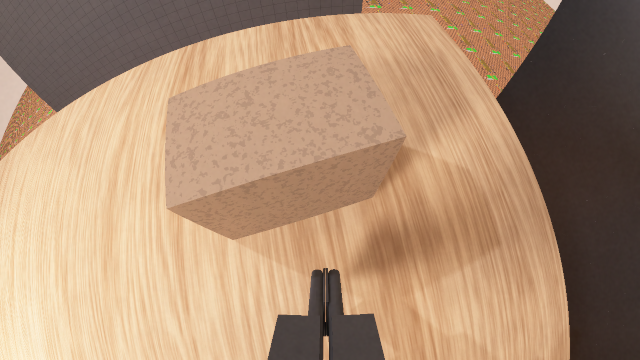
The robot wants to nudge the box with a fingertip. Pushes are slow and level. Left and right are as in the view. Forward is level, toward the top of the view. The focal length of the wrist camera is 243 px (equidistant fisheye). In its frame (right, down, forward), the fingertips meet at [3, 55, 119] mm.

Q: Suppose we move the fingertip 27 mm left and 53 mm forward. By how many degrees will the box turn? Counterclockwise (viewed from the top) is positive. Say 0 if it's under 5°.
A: -14

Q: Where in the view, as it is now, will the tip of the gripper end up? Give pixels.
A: [279, 191]

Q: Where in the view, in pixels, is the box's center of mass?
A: [281, 152]

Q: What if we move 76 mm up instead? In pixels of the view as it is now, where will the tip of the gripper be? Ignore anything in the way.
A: [325, 301]

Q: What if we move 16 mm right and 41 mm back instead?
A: [356, 357]

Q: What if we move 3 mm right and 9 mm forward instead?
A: [330, 268]
